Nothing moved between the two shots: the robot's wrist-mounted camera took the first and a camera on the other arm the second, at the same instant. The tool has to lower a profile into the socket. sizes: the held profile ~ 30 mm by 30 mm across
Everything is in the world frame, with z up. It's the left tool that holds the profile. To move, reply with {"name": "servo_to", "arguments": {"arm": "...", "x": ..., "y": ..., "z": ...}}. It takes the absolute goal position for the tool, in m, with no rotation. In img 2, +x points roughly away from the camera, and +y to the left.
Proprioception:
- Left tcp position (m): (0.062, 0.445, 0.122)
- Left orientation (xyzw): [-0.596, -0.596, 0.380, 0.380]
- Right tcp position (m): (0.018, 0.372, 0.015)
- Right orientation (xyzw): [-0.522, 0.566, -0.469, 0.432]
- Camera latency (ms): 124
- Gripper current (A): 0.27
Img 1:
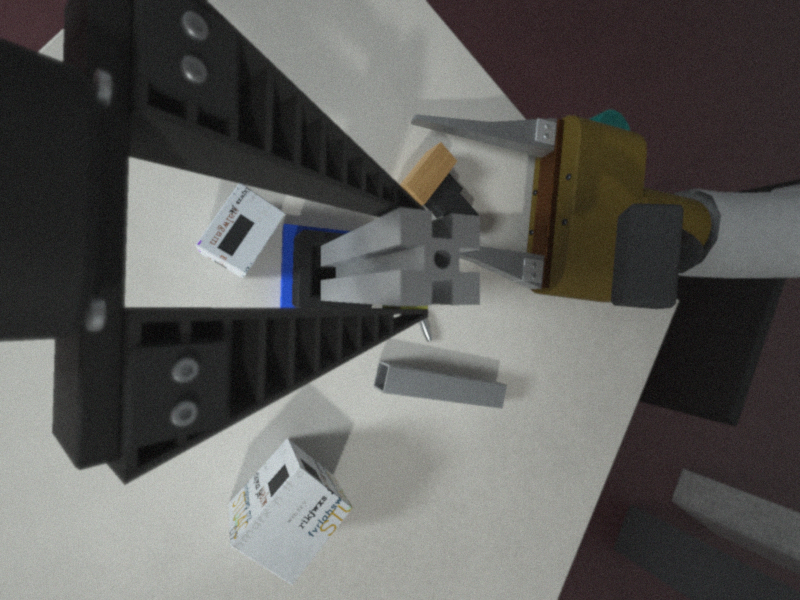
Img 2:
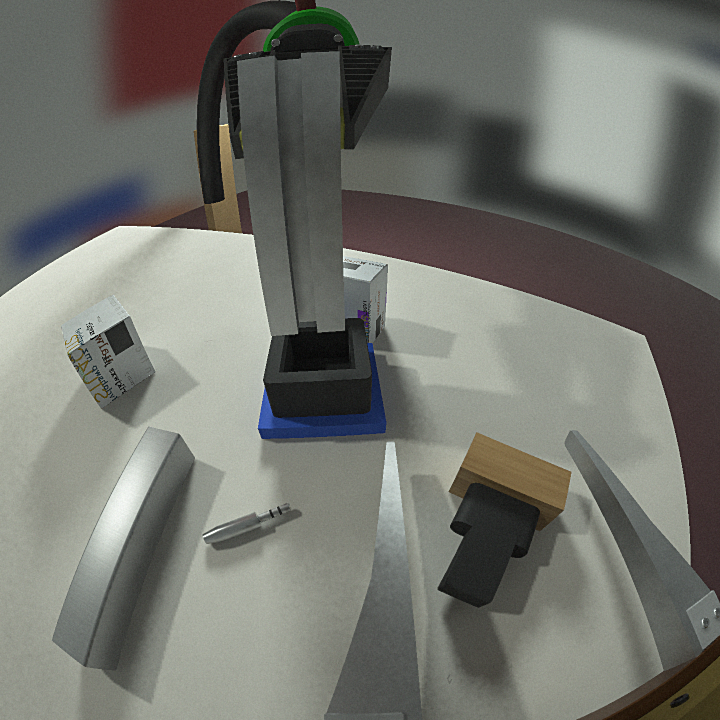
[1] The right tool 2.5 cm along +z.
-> {"name": "servo_to", "arguments": {"arm": "right", "x": 0.018, "y": 0.372, "z": 0.040}}
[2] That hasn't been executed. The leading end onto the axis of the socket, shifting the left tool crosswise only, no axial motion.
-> {"name": "servo_to", "arguments": {"arm": "left", "x": 0.062, "y": 0.442, "z": 0.122}}
